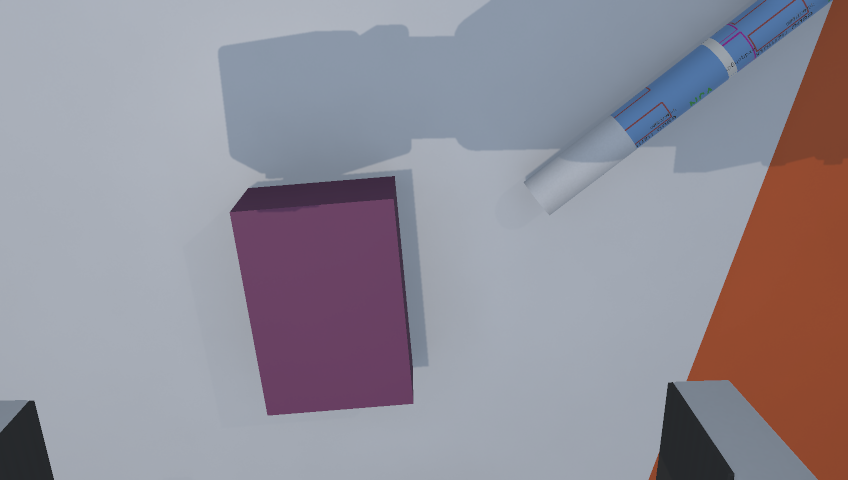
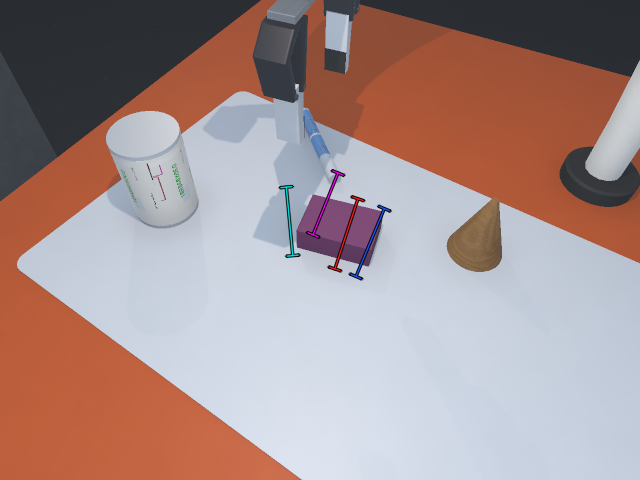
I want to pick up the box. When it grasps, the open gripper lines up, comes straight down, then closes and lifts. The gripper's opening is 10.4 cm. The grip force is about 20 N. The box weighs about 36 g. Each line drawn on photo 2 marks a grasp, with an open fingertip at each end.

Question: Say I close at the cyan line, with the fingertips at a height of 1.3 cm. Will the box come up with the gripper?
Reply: No.
